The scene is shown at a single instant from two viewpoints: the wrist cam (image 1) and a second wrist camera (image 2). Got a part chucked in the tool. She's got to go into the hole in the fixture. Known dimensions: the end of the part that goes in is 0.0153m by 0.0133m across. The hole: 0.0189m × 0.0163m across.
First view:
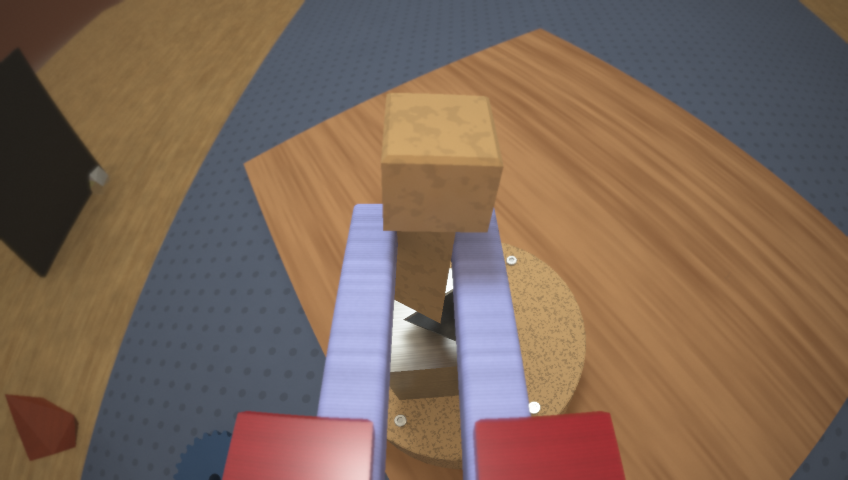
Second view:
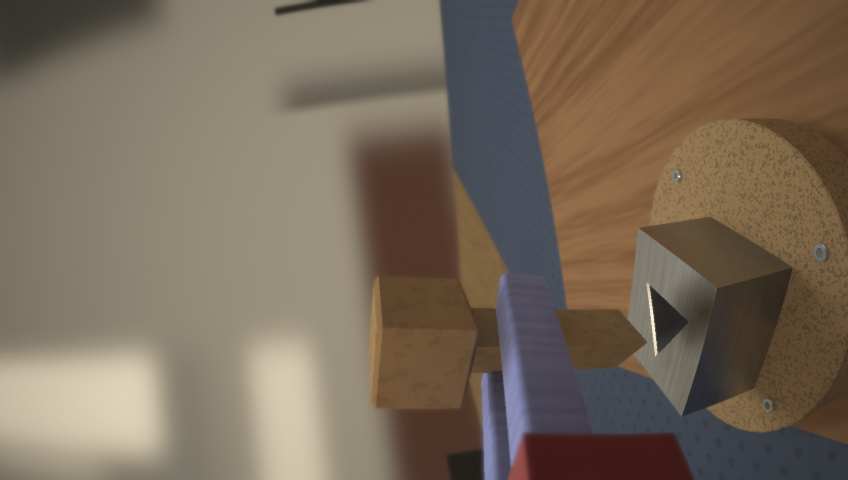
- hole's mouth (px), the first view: [440, 315]
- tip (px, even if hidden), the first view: [423, 301]
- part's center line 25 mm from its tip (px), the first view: [428, 250]
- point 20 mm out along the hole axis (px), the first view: [430, 280]
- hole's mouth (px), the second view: [662, 320]
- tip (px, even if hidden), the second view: [630, 339]
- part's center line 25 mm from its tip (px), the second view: [542, 342]
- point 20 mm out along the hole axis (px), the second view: [595, 336]
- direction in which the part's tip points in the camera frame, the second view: [0.99, 0.06, 0.16]
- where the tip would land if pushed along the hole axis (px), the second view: [660, 332]
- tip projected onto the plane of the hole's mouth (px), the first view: [429, 316]
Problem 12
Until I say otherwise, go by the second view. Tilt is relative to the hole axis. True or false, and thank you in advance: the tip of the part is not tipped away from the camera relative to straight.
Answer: False
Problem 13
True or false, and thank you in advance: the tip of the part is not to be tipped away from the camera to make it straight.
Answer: True
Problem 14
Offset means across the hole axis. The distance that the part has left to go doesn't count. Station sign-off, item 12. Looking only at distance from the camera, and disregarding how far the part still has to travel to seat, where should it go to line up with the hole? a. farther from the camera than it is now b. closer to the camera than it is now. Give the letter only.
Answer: b
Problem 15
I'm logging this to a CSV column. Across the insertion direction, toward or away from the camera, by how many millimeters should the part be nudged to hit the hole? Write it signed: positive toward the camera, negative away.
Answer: 2
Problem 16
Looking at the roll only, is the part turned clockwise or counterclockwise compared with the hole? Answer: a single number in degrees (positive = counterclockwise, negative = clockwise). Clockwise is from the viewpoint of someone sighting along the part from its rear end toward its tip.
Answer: -1
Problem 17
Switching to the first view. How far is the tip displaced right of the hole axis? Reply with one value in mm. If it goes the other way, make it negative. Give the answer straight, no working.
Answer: -4
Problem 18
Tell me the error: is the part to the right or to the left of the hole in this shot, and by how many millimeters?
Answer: To the left, 4 millimeters
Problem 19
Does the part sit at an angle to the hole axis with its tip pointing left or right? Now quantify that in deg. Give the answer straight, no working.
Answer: left, 12 degrees
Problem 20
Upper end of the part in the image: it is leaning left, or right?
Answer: right
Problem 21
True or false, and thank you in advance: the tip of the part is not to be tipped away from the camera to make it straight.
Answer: True
